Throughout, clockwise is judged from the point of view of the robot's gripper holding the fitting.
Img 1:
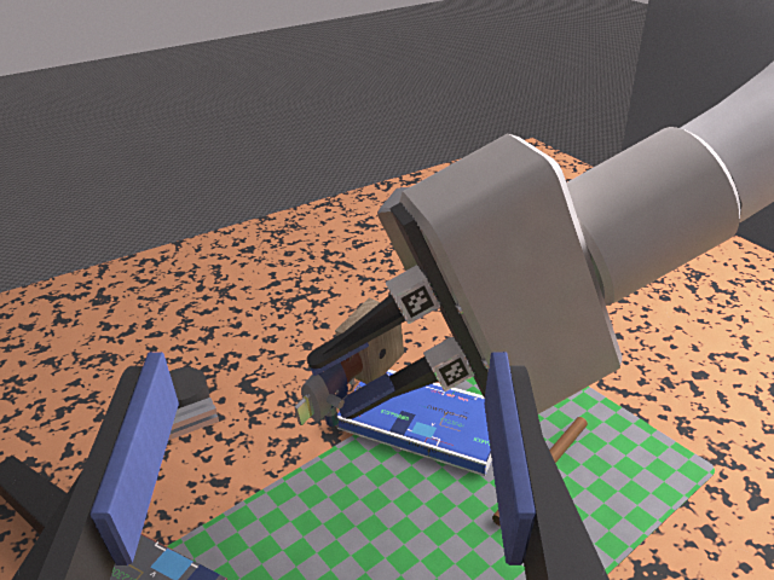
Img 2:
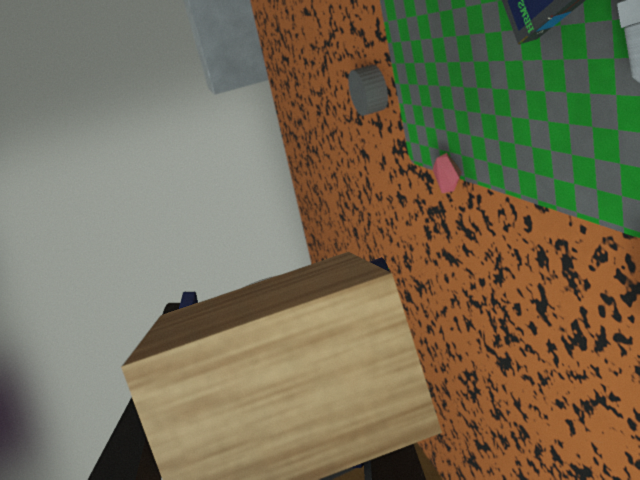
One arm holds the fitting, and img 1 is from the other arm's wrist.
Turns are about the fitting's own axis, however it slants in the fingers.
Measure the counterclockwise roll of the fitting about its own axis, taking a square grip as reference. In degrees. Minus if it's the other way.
+18
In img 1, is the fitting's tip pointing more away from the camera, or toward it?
Toward
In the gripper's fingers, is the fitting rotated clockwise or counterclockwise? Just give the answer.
Counterclockwise
